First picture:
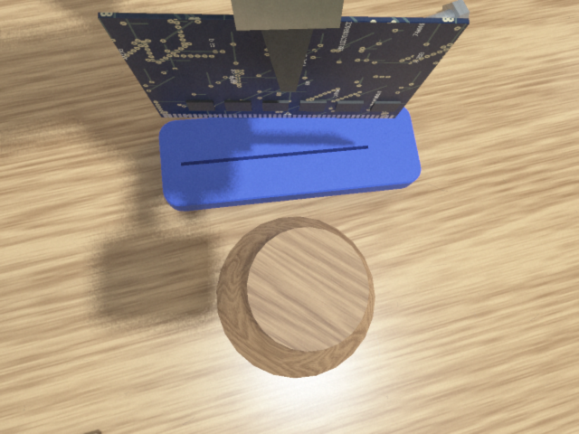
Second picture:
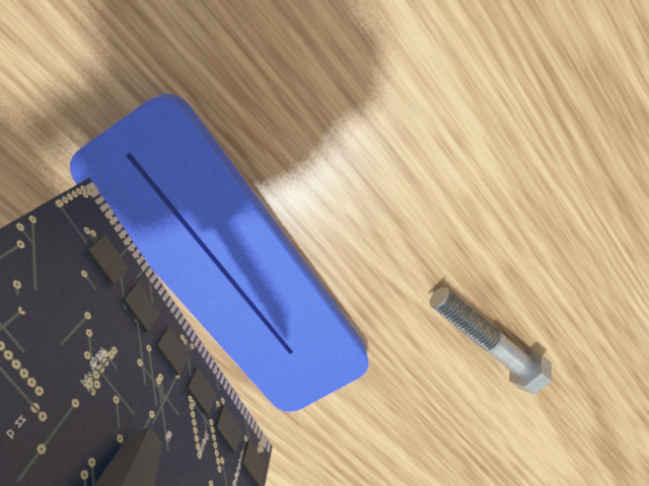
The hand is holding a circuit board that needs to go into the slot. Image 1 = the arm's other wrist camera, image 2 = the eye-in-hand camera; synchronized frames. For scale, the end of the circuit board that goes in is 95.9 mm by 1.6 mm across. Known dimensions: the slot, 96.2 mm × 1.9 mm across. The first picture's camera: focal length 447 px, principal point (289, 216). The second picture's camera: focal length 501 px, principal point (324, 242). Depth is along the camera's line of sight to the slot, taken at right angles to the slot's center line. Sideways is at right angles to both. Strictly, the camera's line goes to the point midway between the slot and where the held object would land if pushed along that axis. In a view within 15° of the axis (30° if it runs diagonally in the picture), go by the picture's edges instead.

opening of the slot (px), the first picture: (277, 155)
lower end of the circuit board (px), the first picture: (279, 116)
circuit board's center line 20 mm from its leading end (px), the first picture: (281, 96)
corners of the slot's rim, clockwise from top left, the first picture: (185, 161), (363, 145), (364, 149), (185, 165)
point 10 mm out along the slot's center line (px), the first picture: (278, 147)
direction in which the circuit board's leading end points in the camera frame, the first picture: [-0.05, 0.14, 0.99]
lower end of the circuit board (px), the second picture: (189, 327)
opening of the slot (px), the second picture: (217, 263)
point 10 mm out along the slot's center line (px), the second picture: (213, 276)
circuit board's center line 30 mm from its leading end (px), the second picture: (149, 401)
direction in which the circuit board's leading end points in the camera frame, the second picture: [0.06, -0.40, 0.92]
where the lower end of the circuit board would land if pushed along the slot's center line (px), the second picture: (214, 259)
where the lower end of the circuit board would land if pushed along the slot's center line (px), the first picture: (273, 155)
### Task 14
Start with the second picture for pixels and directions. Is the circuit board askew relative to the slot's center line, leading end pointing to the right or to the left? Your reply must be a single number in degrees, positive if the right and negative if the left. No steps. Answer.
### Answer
5
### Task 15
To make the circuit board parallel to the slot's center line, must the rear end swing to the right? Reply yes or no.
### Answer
yes
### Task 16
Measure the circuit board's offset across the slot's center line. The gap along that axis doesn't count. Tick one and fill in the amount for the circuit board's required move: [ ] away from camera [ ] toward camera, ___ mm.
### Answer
Away from camera, 1 mm
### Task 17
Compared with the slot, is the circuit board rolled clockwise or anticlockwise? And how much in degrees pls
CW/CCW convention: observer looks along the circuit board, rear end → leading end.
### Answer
clockwise, 6°
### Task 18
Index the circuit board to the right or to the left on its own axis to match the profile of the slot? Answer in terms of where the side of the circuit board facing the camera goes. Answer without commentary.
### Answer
left
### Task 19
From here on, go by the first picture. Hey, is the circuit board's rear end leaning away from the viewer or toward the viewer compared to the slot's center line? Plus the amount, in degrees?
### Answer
toward, 6°
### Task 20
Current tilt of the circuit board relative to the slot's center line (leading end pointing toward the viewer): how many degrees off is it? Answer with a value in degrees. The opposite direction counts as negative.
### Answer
-6
